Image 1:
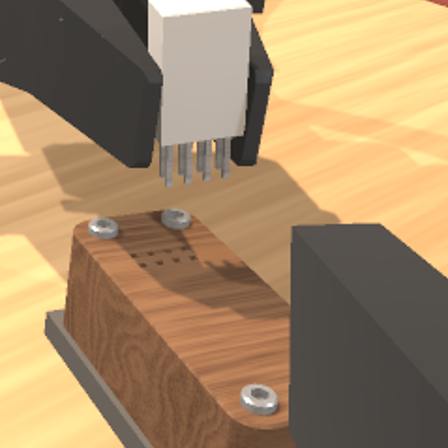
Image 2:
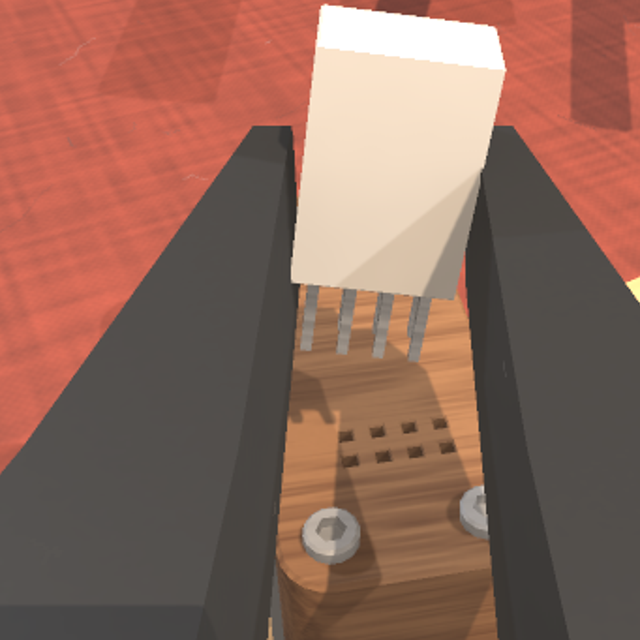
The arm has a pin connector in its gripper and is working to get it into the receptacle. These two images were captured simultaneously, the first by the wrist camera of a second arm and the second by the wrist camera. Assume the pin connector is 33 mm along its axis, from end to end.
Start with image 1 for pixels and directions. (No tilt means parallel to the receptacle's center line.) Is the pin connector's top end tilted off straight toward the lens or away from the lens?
Toward the lens, 5 degrees.

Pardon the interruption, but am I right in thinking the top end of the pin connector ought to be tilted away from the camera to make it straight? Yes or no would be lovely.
Yes

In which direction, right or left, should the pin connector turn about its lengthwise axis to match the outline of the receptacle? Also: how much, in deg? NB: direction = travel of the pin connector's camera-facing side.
10 degrees right

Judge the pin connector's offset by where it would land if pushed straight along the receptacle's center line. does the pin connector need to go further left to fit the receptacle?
yes

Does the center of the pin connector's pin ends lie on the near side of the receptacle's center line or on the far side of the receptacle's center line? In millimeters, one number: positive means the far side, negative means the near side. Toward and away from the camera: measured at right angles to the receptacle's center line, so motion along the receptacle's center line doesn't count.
2.3

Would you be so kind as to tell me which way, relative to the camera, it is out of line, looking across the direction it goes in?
Away from the camera

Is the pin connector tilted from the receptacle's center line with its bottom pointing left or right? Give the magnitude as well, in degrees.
6 degrees right

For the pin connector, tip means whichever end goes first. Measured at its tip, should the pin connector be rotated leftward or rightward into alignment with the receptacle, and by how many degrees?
Leftward, 6°
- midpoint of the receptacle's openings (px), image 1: x=164, y=256
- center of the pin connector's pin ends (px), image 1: x=193, y=176
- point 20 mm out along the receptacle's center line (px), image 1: x=179, y=157
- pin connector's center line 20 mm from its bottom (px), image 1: x=197, y=74
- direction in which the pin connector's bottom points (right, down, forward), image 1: [0.02, 0.85, 0.52]
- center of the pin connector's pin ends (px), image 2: x=360, y=340
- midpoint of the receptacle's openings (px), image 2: x=396, y=440
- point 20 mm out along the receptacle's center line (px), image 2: x=397, y=300
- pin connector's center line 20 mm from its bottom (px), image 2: x=388, y=168
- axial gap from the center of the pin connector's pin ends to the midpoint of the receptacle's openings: 15.6 mm
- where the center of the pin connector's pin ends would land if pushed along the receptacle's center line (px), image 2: x=361, y=447
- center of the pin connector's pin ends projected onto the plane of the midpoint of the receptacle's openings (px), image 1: x=181, y=252

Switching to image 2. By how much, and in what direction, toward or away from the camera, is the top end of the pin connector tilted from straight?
2° away from the camera

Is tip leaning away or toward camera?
toward
